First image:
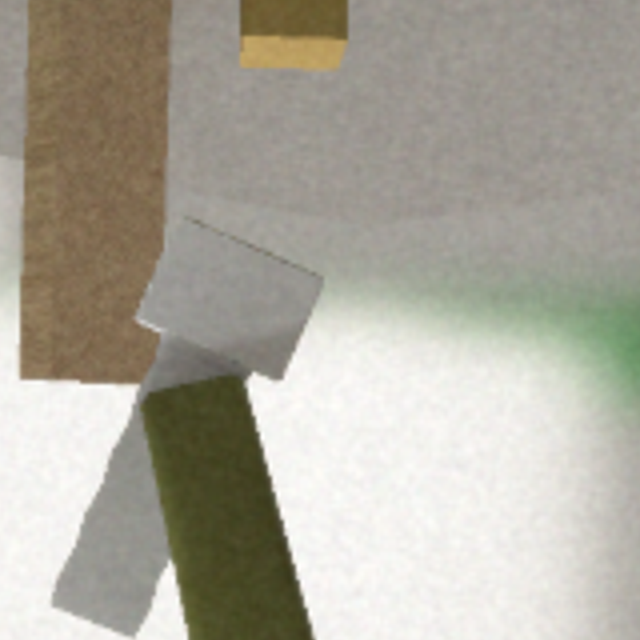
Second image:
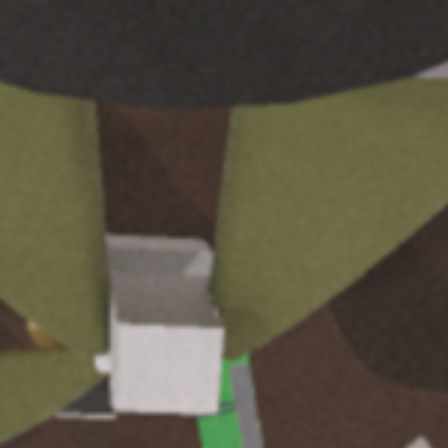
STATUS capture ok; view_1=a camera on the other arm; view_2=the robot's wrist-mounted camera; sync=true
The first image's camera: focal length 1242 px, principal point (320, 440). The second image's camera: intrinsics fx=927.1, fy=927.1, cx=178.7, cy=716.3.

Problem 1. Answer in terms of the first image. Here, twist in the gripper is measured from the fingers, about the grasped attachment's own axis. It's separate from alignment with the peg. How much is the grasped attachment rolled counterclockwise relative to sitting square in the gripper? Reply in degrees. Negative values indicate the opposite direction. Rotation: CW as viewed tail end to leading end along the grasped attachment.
-1

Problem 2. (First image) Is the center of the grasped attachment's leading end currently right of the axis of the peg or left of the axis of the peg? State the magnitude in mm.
3.9 mm left

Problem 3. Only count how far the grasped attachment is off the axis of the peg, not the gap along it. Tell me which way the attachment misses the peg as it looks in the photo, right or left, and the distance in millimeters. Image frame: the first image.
Left, 3.9 millimeters

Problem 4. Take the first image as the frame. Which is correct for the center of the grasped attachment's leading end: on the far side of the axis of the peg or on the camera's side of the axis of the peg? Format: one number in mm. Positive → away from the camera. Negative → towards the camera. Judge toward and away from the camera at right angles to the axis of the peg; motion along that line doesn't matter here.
14.5
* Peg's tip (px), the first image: (292, 53)
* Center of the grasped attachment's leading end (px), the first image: (250, 253)
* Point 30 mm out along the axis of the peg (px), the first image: (289, 380)
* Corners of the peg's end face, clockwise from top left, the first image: (242, 35), (348, 39), (337, 70), (239, 66)
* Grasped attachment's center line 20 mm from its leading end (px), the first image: (173, 431)
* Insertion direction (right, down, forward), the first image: [0.01, -1.00, -0.01]
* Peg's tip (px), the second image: (56, 298)
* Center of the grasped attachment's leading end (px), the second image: (150, 297)
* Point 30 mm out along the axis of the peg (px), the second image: (38, 242)
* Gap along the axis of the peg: 16.4 mm
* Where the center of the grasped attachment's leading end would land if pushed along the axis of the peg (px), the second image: (148, 321)
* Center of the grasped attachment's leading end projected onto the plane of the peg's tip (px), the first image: (251, 95)
